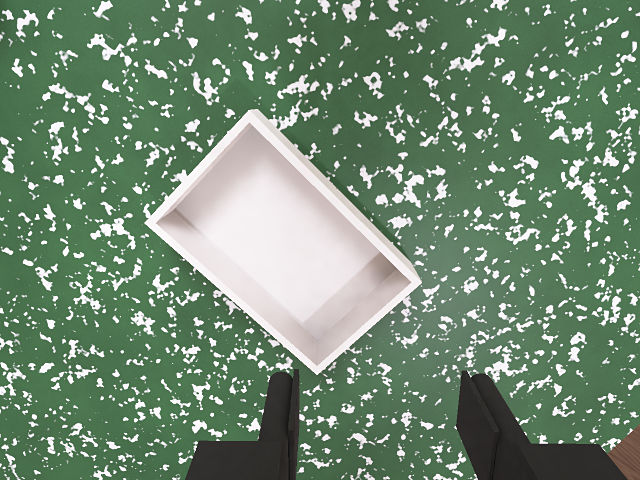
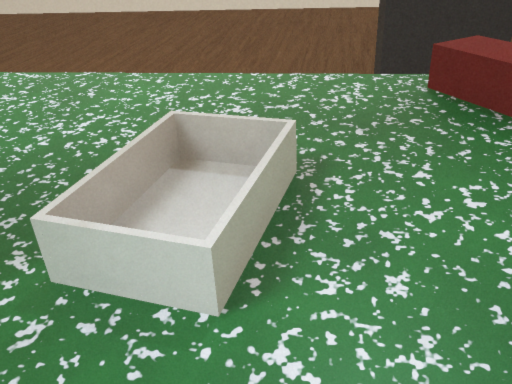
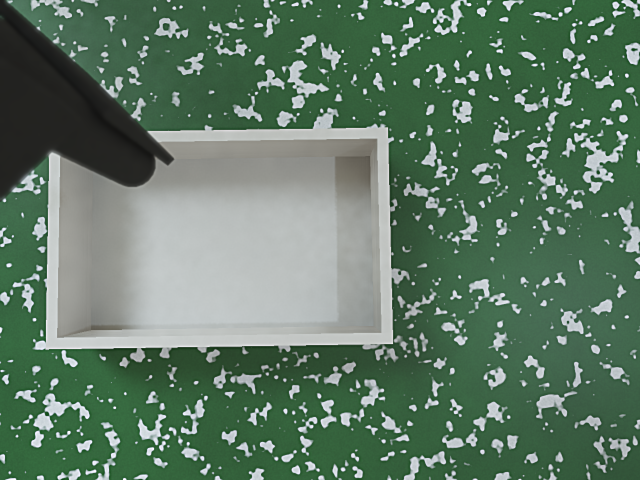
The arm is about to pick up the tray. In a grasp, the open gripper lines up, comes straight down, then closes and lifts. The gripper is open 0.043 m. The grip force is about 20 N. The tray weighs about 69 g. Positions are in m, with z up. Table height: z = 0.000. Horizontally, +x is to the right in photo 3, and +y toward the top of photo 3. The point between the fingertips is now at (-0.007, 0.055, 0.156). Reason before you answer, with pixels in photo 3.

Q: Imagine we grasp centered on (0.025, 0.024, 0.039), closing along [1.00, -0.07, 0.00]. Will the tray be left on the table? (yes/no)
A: Open fingertips: (316, 251) and (439, 260)
Their height above the table: 0.039 m
Way in: clear.
Between the pads: nothing. They close 0.006 m short of it.
Answer: yes
